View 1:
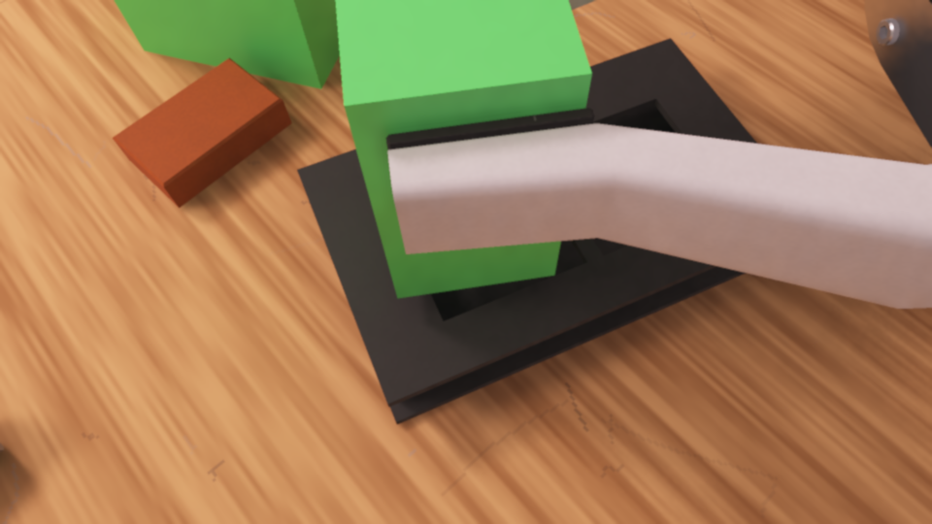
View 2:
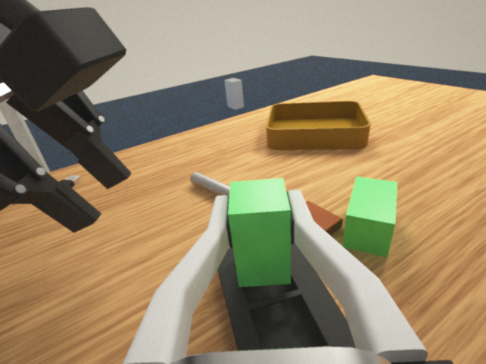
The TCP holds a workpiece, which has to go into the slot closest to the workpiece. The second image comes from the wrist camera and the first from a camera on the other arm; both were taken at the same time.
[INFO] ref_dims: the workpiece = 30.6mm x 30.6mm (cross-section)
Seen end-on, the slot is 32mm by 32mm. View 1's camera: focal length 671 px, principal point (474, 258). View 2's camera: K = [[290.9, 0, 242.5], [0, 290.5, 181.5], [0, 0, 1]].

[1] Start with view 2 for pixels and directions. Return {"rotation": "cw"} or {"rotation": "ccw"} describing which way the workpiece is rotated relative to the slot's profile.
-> {"rotation": "cw"}

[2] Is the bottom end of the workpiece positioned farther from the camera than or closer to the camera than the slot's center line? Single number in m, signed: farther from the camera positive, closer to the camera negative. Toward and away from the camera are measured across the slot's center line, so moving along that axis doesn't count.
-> +0.004

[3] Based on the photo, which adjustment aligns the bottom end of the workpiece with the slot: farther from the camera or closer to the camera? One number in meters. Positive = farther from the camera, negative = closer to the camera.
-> -0.004

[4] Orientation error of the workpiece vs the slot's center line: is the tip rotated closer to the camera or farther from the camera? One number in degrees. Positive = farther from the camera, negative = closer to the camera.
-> 0.0
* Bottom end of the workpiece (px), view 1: (465, 220)
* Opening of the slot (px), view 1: (484, 229)
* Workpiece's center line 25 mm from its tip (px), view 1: (460, 142)
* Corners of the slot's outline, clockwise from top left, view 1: (386, 198), (519, 149), (587, 262), (443, 321)
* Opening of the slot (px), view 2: (264, 276)
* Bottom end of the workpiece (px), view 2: (263, 265)
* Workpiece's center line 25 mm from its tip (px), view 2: (260, 235)
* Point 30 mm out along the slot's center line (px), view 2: (261, 240)
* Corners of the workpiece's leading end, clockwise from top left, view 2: (239, 249), (284, 246), (291, 283), (238, 287)
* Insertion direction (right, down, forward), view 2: [0.09, 0.85, 0.52]
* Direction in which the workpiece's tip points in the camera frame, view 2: [0.09, 0.85, 0.52]
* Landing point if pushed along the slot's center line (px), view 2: (263, 271)
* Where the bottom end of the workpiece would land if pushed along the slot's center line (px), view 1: (465, 233)

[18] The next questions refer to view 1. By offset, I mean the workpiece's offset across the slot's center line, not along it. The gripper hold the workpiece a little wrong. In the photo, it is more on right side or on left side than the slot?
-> Left side
